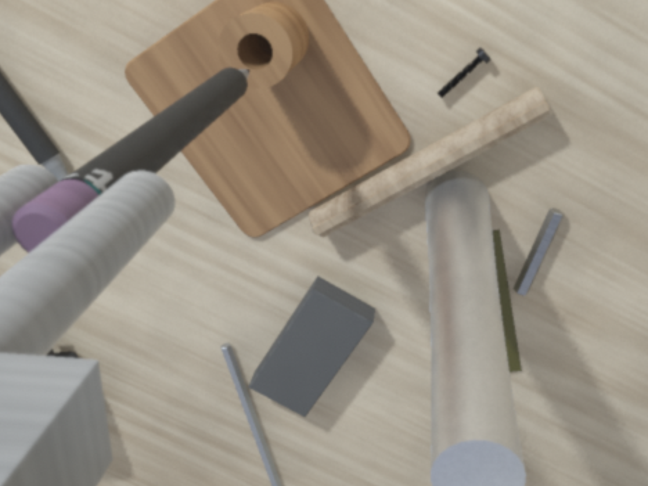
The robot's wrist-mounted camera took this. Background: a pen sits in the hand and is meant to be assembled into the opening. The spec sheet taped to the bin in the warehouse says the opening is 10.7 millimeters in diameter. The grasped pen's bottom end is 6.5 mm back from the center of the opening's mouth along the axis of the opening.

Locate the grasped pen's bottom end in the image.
(248, 70)
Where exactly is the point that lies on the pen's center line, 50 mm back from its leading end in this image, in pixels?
(191, 115)
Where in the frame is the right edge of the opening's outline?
(272, 51)
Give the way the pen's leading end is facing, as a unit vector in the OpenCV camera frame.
[0.07, -0.38, 0.92]
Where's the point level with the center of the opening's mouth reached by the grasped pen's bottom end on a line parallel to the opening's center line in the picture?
(253, 65)
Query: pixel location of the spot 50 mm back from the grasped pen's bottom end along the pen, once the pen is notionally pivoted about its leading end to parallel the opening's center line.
(191, 115)
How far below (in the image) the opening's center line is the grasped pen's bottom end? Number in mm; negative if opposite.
+4.2
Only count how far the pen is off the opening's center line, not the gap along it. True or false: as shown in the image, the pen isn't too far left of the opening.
False
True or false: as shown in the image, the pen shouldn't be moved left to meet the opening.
True
